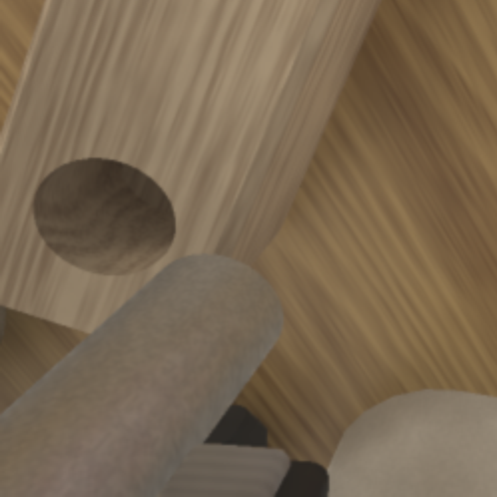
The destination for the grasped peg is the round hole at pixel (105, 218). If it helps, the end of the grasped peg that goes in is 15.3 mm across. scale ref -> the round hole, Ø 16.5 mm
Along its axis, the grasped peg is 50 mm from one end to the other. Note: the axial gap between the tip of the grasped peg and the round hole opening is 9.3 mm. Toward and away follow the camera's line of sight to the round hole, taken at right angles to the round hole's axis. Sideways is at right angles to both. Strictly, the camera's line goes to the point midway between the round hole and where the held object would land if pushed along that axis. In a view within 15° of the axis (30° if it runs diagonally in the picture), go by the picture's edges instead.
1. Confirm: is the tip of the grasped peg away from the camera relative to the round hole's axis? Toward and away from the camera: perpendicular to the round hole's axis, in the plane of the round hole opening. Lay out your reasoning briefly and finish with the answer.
Leading end at x=217, y=309, round hole at x=105, y=218
Gap along the axis ≈ 9.3 mm
Pushed straight in, it lands at x=257, y=260
Its miss has a component of 58.1 px toward the camera
Scale that way ≈ 7.17 px/mm
Offset = 58.1 / 7.17 = 8.1 mm
Answer: no
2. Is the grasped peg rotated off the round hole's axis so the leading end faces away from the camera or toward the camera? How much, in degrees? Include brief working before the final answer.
Leading end at x=217, y=309
20 mm back along its center line: x=64, y=480
If it were straight, that would be at x=84, y=472
The difference has a component of 19.5 px away from the camera
At about 10.32 px/mm, that's 19.5 / 10.32 = 1.9 mm
Its rear end leans asin(1.9 / 20) = 5° that way, so its leading end points toward the camera
Answer: toward, 5°
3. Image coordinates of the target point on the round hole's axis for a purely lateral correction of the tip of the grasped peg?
x=43, y=264
